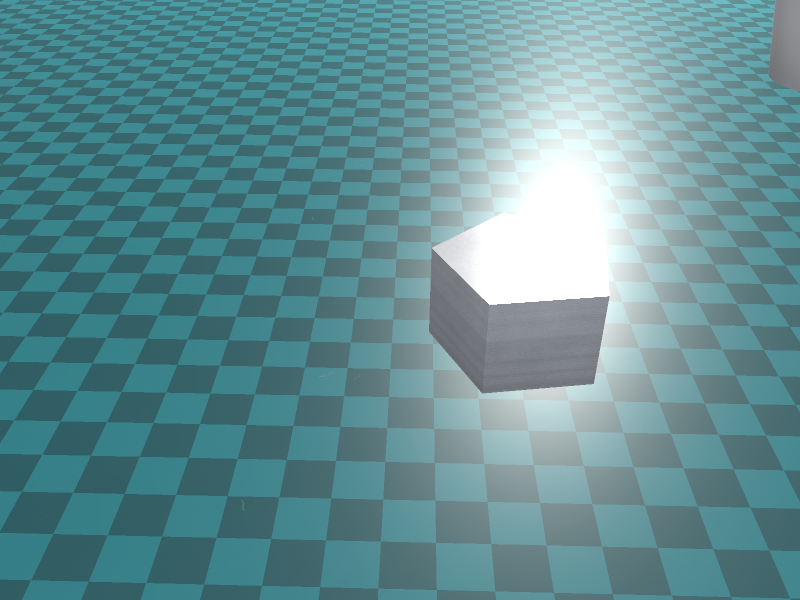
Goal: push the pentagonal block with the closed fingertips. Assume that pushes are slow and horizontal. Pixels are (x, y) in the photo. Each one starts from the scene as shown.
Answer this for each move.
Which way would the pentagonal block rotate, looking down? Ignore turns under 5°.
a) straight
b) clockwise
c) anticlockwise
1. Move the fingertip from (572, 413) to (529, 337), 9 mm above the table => a
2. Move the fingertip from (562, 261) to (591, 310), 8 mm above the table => b
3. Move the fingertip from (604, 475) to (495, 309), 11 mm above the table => b
